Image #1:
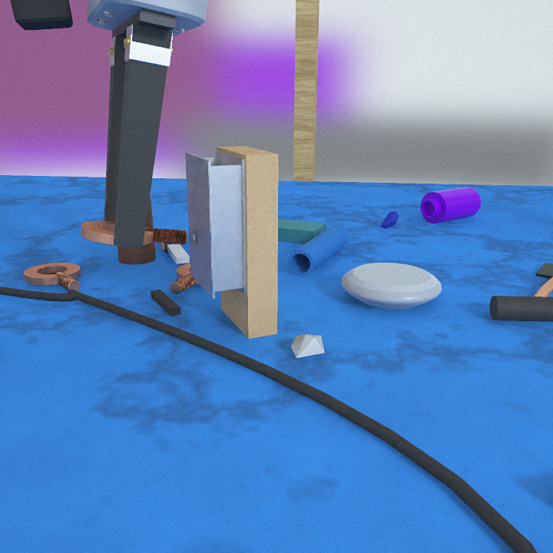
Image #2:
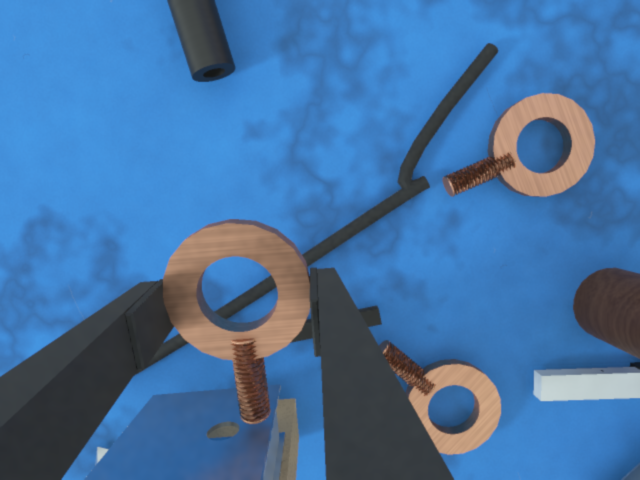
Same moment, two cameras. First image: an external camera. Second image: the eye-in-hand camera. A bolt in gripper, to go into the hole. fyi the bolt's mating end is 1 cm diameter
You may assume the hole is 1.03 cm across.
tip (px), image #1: [185, 237]
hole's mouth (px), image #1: [195, 237]
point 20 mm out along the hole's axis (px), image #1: [163, 240]
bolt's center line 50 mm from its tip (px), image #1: [105, 232]
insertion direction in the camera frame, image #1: [0.92, -0.12, 0.38]
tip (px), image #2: [255, 414]
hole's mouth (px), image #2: [223, 430]
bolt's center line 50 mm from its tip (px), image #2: [236, 268]
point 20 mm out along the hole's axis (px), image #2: [216, 371]
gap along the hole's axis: 4 mm
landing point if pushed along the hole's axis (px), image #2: [256, 424]
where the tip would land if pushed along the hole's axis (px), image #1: [190, 237]
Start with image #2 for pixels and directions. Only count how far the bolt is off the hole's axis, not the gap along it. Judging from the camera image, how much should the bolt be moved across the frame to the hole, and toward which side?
11 mm toward the left
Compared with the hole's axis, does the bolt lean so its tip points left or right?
right
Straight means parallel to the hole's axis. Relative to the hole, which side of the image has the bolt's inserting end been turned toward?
Right
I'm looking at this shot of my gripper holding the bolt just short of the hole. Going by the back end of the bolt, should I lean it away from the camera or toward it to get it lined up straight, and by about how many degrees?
Away from the camera, 9°
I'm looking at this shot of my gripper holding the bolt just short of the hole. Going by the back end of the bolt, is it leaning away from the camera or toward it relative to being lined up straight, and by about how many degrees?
Toward the camera, 9°
